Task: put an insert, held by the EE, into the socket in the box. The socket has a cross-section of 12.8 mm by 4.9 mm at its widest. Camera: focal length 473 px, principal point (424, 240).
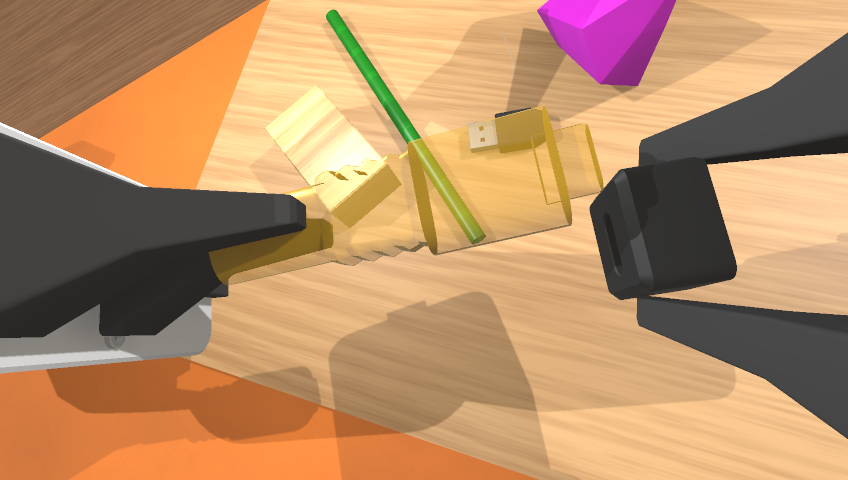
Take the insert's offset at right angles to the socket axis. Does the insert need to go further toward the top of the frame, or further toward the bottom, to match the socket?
Further toward the bottom

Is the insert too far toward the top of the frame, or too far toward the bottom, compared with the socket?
Too far toward the top

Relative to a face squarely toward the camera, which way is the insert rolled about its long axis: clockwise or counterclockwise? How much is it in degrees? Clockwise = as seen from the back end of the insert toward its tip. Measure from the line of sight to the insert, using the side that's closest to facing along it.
counterclockwise, 17°

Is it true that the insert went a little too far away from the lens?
No

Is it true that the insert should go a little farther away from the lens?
Yes

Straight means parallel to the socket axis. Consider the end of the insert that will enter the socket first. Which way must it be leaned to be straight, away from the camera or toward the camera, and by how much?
Away from the camera, 7°

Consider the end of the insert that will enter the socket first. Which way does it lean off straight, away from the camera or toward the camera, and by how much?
Toward the camera, 7°

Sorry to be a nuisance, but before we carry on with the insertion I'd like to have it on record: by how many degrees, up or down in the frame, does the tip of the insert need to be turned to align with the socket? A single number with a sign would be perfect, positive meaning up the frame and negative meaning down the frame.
-3°

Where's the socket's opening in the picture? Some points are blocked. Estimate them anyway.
(612, 243)

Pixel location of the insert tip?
(594, 156)

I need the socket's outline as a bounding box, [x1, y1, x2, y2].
[603, 213, 621, 274]

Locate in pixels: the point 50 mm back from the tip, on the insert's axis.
(321, 223)

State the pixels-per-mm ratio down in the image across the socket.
4.9

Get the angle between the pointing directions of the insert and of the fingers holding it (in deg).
9°

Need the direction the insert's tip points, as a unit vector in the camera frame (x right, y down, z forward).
[0.96, -0.22, -0.19]

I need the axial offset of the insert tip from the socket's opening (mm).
6.0 mm

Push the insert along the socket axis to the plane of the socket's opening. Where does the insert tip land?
(630, 150)

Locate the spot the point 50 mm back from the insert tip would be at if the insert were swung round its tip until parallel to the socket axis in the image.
(307, 208)

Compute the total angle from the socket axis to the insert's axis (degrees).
7°
